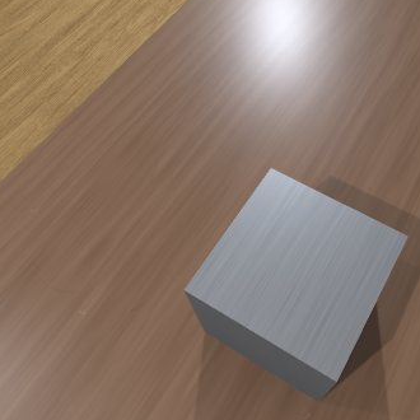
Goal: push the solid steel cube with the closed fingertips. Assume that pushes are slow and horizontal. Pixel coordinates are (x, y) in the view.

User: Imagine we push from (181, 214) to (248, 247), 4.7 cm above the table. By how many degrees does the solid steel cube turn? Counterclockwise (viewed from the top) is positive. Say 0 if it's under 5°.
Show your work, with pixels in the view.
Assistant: In the view, it goes mostly right.
The center of mass is at (295, 289). Projected to the push's height, it's at (298, 271).
The push's line passes through the center of mass.
Pushing right, through the center of mass, slides it with almost no turn.
Answer: 0
